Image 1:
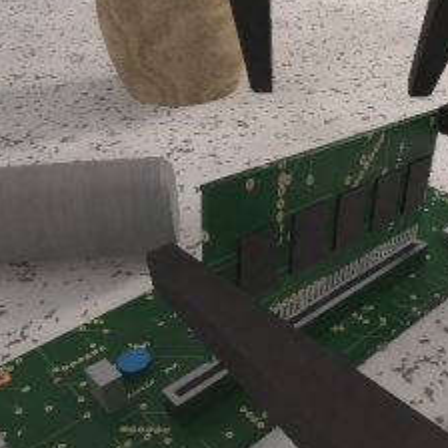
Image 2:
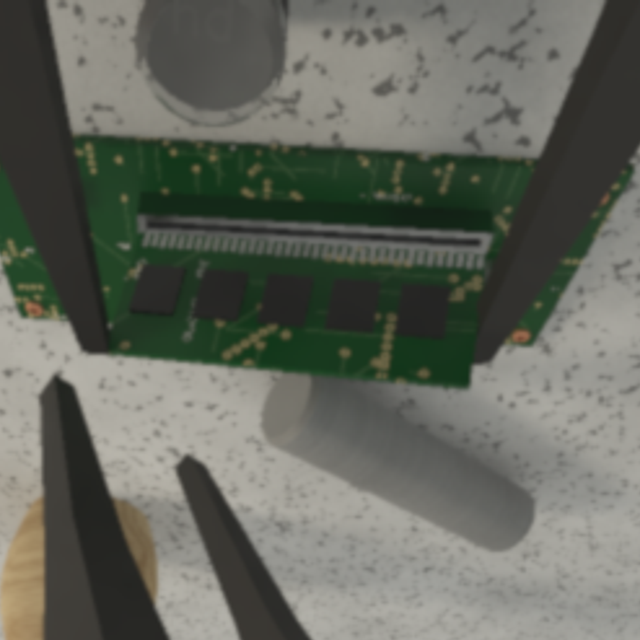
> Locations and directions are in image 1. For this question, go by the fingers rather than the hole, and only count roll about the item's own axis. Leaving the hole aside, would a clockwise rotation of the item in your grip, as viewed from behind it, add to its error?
No

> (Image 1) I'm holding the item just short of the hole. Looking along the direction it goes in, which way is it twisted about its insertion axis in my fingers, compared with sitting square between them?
Counterclockwise

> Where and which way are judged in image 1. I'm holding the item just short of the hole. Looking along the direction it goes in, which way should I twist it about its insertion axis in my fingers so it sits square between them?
Clockwise

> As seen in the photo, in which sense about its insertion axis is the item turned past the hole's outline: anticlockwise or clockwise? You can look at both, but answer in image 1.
anticlockwise

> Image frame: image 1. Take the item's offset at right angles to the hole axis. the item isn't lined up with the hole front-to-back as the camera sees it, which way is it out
forward, toward the camera

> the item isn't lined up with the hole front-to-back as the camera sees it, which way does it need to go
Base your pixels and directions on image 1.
back, away from the camera

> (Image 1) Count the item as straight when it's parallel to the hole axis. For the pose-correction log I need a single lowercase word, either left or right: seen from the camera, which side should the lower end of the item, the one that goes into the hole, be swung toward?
right

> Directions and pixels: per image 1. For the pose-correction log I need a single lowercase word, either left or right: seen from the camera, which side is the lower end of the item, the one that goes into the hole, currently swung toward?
left

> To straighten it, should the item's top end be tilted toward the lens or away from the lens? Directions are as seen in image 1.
Toward the lens, 8 degrees.

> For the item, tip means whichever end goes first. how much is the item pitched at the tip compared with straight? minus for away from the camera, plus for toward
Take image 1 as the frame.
+8°

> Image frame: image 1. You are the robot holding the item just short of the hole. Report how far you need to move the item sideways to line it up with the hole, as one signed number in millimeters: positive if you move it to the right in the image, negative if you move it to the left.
-4.0 mm
